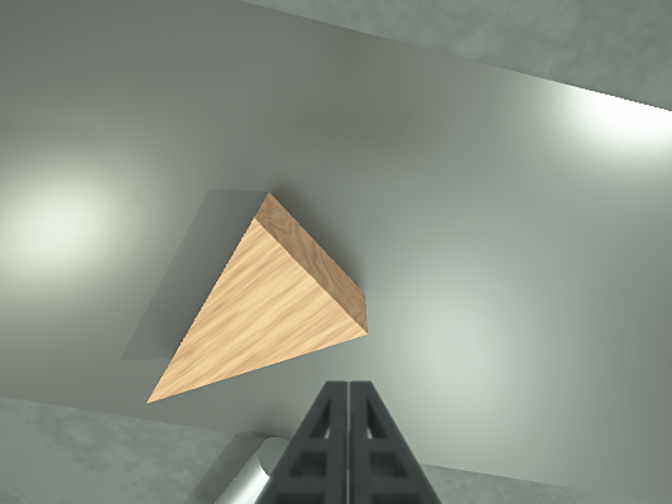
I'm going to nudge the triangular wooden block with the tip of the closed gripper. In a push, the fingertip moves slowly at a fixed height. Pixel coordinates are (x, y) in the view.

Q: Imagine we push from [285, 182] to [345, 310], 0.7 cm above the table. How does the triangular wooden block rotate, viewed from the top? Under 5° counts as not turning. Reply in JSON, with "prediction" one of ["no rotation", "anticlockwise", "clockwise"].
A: {"prediction": "clockwise"}
